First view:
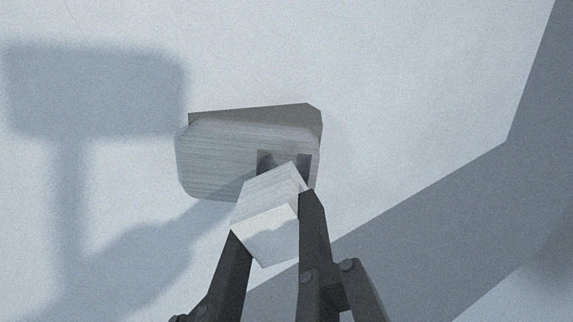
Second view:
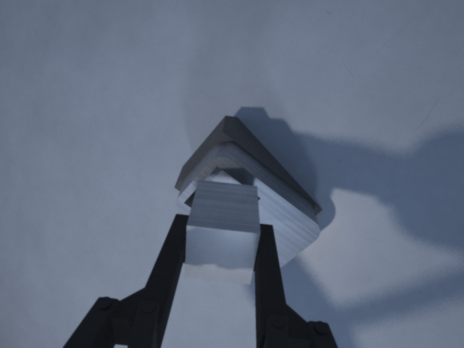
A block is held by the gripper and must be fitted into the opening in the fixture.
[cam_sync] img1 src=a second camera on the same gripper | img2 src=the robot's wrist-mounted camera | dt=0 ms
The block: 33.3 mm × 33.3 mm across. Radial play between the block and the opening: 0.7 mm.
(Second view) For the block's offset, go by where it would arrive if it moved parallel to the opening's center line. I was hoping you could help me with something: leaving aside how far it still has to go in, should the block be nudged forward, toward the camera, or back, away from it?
back

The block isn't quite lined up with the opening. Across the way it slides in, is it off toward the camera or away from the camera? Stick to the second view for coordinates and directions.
toward

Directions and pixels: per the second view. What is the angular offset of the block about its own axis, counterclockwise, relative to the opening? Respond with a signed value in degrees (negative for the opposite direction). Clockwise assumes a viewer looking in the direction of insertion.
33.3

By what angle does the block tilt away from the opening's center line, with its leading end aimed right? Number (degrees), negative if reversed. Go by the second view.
-0.5
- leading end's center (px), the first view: x=280, y=191
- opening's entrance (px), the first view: x=282, y=175
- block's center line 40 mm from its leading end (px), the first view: x=274, y=237
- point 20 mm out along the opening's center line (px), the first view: x=280, y=192
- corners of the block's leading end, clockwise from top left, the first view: x=244, y=181, x=291, y=160, x=316, y=201, x=271, y=219
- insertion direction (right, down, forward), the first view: [0.06, -0.48, 0.88]
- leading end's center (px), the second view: x=225, y=206
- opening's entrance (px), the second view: x=221, y=200
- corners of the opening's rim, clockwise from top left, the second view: x=217, y=166, x=260, y=198, x=226, y=231, x=183, y=202
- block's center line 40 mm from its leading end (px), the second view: x=220, y=255
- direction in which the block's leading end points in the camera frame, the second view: [0.03, -0.48, 0.88]
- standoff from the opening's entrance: 12.1 mm
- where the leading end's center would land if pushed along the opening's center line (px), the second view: x=226, y=195
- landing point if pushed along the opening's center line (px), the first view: x=282, y=181
